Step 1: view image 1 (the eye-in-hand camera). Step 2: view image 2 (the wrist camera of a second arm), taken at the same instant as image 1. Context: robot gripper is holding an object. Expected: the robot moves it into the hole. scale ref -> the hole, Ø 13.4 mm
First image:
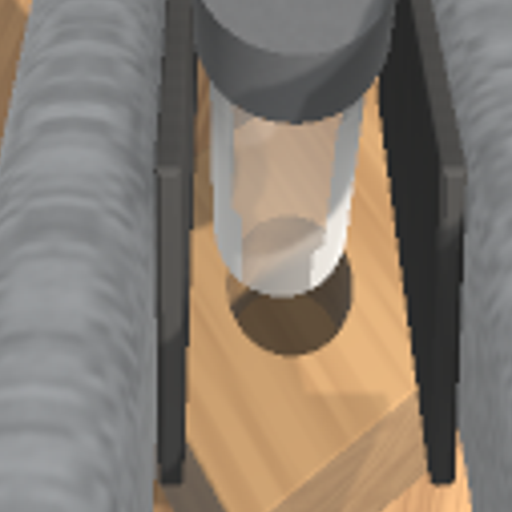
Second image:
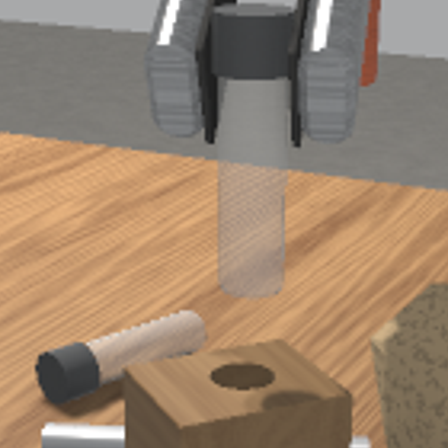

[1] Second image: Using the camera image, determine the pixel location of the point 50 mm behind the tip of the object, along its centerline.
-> [253, 31]
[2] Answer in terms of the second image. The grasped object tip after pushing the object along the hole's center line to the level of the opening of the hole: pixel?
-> [250, 374]
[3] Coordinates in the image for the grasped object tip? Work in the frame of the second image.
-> [251, 288]
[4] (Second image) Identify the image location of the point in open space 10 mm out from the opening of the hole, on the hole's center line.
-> [243, 330]
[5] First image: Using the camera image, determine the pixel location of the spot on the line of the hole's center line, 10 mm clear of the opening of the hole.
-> [292, 249]
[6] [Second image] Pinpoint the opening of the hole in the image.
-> [242, 376]
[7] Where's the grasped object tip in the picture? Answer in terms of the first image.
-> [280, 226]
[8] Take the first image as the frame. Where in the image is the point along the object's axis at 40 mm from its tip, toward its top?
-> [290, 37]
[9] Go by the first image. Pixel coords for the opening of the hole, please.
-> [289, 283]
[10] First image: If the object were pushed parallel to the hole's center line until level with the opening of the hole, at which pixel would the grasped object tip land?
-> [276, 292]
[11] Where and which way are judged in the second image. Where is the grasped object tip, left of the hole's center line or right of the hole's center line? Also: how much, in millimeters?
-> right, 1.5 mm
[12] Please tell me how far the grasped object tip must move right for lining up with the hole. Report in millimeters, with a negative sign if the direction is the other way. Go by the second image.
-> -1.5
